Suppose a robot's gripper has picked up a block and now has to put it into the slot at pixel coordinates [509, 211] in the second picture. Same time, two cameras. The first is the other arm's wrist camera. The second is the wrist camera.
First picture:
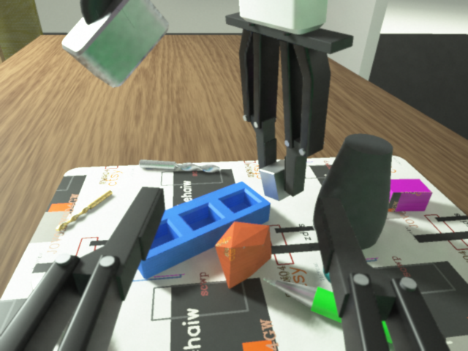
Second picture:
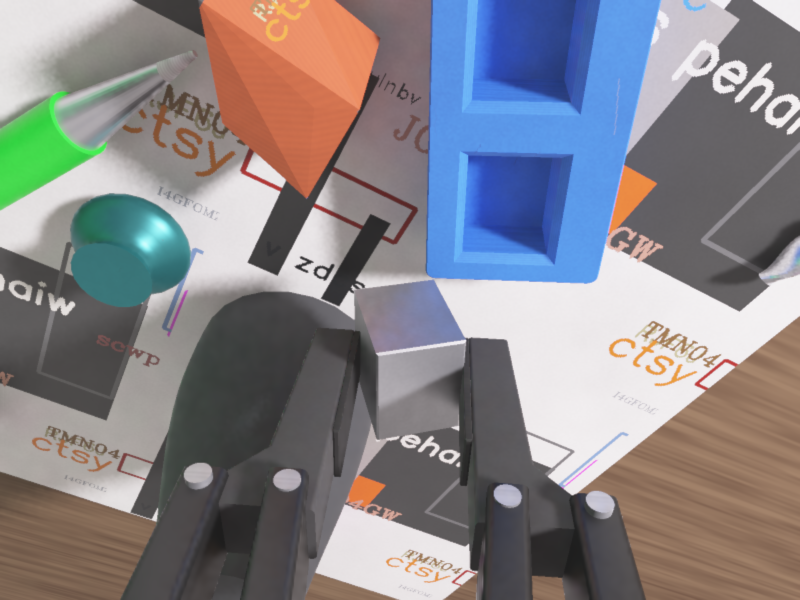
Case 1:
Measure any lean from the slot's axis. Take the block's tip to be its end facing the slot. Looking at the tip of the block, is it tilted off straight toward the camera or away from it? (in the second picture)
Away
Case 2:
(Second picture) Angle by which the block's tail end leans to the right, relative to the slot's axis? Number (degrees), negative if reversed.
+18.2
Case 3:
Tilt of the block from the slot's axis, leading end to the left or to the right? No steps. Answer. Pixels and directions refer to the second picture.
Left
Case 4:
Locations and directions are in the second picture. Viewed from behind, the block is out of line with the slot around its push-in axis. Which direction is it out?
Clockwise
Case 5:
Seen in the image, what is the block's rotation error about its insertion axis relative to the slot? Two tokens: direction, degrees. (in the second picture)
clockwise 1.7
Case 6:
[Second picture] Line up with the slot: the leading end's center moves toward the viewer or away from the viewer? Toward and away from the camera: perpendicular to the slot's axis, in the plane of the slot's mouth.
Toward
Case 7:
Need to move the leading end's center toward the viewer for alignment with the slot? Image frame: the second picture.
Yes
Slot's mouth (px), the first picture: (239, 200)
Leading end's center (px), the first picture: (282, 193)
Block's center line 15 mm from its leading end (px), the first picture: (279, 177)
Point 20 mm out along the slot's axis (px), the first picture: (240, 181)
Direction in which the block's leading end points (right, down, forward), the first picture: [0.22, 0.91, 0.35]
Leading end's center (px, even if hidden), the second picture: (393, 326)
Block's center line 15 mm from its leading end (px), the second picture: (408, 364)
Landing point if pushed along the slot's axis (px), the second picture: (397, 290)
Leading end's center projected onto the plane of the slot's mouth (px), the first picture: (281, 206)
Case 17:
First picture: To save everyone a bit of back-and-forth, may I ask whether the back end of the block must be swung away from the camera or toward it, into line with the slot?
Toward
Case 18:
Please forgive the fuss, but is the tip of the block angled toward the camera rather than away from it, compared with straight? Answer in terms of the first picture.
Yes
